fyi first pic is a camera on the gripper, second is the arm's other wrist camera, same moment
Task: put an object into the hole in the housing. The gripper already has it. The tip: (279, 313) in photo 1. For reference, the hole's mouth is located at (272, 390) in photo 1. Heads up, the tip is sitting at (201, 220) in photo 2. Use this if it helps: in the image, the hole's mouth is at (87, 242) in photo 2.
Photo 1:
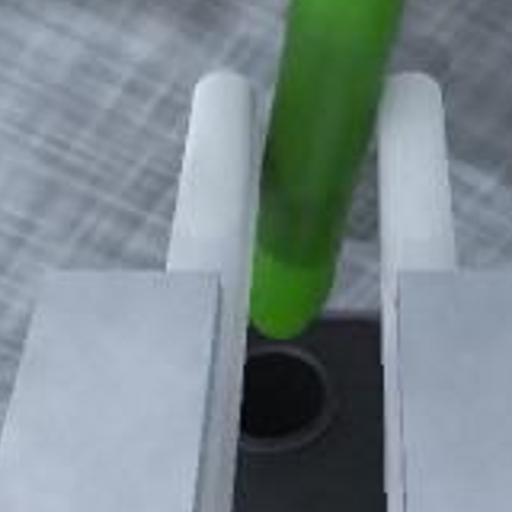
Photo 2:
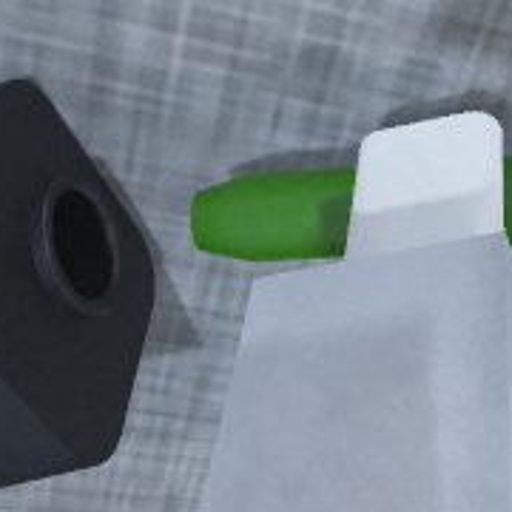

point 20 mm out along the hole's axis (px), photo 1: (266, 306)
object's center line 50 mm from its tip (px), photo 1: (331, 75)
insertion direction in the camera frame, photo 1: [0.01, 0.82, 0.57]
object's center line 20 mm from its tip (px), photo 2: (328, 212)
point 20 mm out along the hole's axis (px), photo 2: (207, 211)
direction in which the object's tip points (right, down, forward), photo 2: [-1.00, 0.07, 0.06]
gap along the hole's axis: 17.9 mm
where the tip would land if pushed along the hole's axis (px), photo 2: (94, 248)
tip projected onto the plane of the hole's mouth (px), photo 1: (284, 387)
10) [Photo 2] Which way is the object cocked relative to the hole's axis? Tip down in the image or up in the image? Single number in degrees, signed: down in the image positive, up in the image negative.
-11
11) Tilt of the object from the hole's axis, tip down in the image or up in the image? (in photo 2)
up
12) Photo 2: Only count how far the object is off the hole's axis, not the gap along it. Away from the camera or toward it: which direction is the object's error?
Away from the camera.
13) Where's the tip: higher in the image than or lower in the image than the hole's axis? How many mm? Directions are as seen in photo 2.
lower, 1.2 mm
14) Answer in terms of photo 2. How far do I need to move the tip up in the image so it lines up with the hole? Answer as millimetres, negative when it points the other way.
+1.2
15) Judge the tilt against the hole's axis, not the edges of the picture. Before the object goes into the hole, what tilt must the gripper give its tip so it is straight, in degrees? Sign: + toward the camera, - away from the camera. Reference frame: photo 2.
-3°
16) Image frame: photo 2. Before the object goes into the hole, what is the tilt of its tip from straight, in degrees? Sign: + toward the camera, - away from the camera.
+3°
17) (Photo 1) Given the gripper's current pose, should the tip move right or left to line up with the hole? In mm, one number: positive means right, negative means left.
-2.0
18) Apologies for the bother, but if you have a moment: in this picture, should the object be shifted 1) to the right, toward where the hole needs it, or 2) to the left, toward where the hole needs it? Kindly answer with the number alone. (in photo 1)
2
